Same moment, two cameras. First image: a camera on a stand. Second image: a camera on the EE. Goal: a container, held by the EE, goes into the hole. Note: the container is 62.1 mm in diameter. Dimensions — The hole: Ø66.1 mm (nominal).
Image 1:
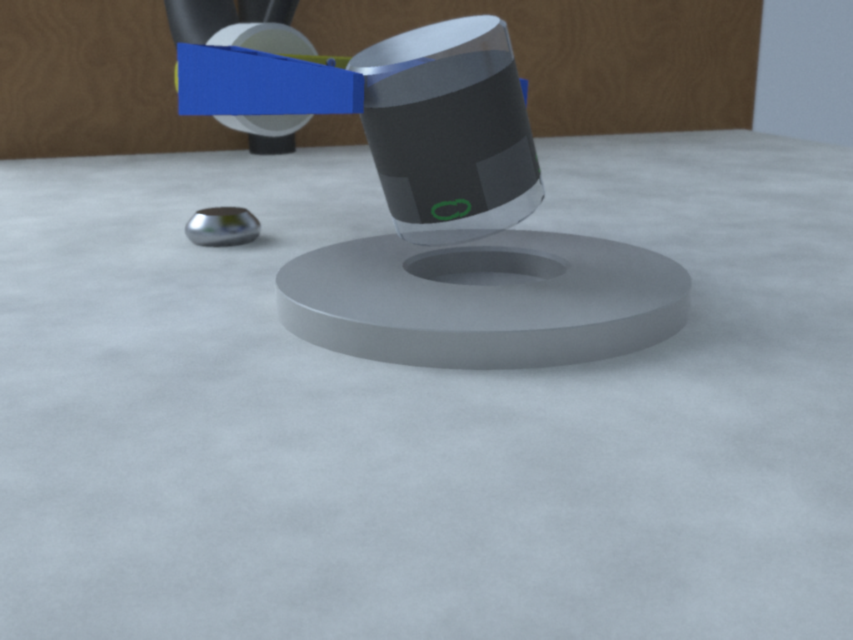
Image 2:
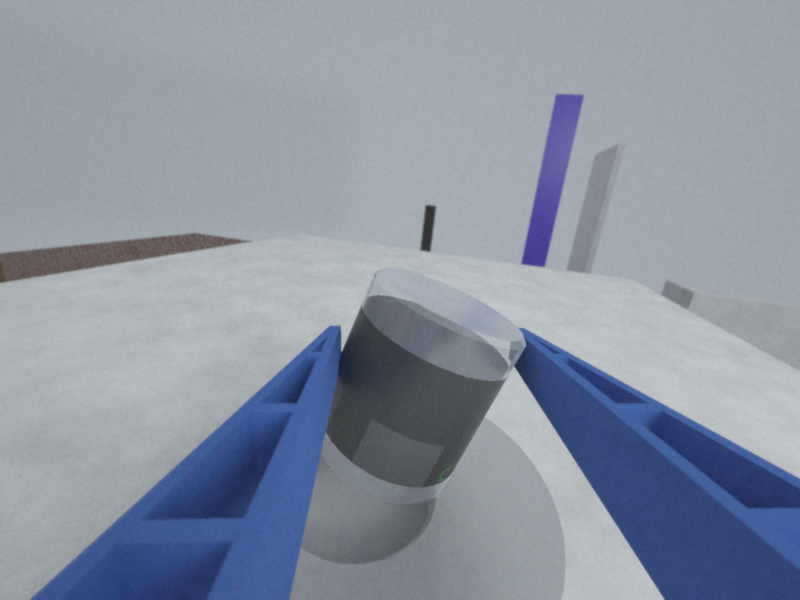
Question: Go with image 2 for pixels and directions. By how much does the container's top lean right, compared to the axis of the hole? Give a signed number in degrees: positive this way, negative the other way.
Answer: 18

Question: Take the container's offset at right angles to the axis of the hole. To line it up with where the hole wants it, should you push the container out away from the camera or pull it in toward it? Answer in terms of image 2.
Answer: Pull in

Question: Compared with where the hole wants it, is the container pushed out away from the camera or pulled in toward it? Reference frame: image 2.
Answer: Pushed out
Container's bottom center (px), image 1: [470, 213]
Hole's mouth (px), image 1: [486, 264]
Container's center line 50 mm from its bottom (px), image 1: [438, 95]
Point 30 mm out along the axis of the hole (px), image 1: [486, 192]
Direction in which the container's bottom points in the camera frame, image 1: [0.27, 0.86, 0.43]
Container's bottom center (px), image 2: [380, 443]
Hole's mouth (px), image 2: [358, 484]
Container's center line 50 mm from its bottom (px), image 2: [428, 346]
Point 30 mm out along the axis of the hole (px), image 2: [362, 428]
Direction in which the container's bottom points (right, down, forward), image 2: [-0.40, 0.88, 0.26]
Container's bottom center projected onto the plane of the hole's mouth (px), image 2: [376, 483]
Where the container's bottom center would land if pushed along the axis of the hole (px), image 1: [470, 267]
